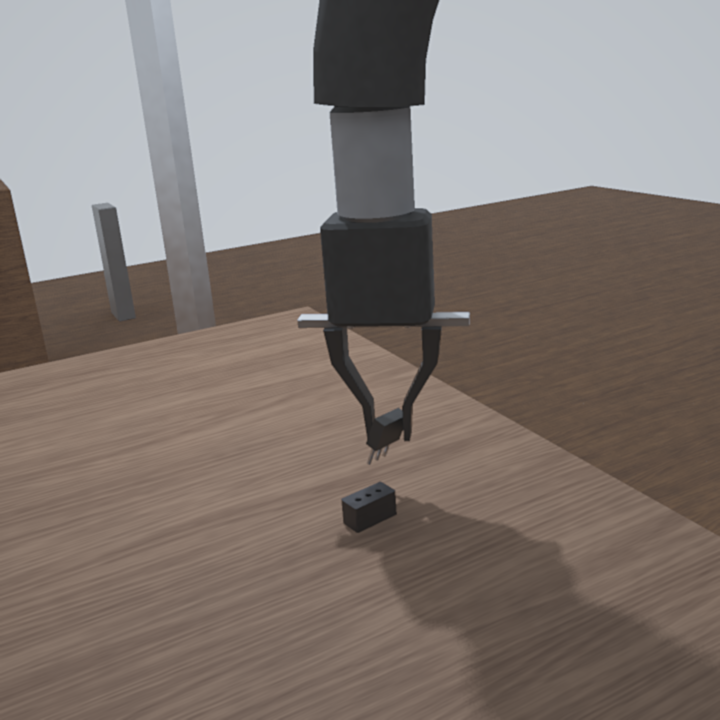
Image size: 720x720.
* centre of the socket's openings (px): [368, 494]
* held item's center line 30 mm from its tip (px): [389, 424]
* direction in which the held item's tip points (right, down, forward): [-0.26, 0.83, 0.49]
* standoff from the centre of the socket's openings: 8.1 mm
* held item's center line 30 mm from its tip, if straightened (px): [373, 418]
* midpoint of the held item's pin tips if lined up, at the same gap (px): [367, 483]
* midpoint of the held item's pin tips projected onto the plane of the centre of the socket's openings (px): [377, 469]
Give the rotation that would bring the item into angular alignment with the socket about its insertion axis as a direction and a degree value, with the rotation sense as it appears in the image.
clockwise 12.0 deg
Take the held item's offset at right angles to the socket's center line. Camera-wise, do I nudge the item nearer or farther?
nearer
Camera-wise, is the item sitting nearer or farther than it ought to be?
farther
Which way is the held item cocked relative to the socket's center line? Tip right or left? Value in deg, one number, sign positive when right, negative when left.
-18.8
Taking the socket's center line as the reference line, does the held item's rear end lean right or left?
right
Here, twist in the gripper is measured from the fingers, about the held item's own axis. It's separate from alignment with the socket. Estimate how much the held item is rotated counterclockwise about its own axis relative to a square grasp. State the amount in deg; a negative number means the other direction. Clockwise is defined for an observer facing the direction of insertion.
-33.3
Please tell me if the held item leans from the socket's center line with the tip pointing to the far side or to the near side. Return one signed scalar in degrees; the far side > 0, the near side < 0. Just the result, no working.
10.8
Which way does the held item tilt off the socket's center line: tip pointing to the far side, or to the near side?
far side
